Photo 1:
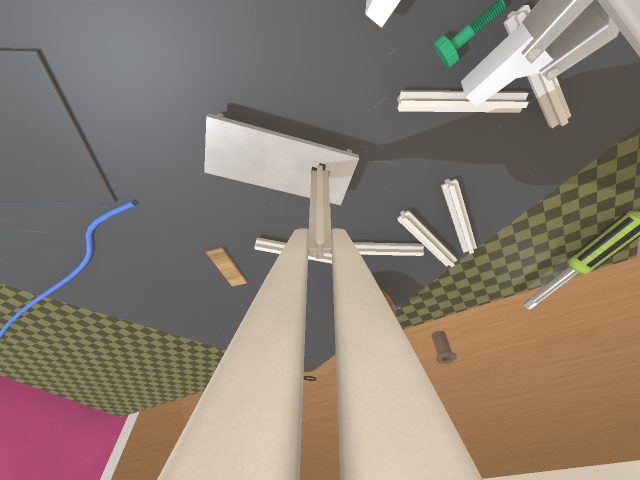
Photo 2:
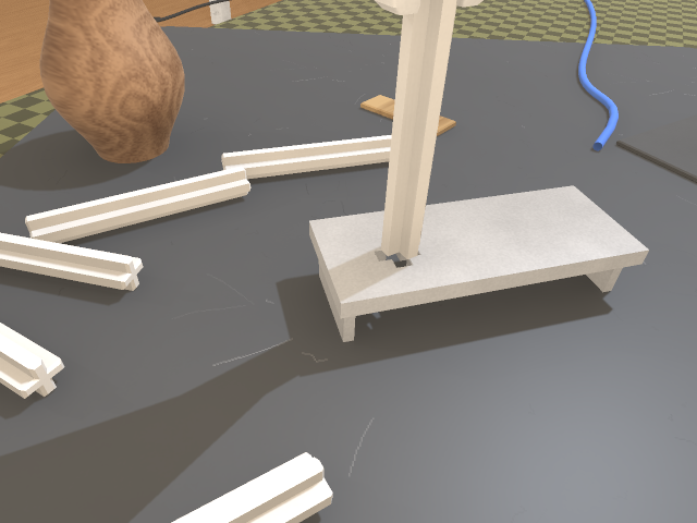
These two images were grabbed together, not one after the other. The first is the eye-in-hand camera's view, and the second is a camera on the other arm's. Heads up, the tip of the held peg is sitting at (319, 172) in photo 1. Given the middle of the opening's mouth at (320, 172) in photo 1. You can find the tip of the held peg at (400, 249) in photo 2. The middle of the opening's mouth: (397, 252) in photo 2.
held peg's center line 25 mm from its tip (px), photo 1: (319, 194)
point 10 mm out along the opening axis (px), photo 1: (320, 180)
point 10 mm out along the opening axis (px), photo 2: (400, 221)
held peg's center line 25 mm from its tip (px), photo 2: (410, 165)
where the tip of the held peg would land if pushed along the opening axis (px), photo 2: (399, 253)
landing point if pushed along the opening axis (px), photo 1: (319, 171)

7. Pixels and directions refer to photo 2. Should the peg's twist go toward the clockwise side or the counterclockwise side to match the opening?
clockwise

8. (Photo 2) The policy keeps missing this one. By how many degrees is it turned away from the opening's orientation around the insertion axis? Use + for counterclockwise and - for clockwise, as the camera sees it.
16°

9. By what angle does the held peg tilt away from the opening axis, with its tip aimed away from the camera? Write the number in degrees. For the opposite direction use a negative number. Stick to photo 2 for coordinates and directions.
0

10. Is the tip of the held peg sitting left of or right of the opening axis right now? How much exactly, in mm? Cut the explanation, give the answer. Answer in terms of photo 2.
0.7 mm right

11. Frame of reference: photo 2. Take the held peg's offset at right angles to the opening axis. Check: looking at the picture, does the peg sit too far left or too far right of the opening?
Too far right

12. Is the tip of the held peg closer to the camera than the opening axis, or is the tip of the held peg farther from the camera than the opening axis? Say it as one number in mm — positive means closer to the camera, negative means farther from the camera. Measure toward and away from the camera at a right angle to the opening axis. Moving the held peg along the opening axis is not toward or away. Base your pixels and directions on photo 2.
0.2

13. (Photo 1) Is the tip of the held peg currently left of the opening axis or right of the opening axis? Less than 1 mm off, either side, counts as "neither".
neither

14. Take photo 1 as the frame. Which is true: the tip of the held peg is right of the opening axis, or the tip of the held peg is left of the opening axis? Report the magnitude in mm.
0.4 mm left
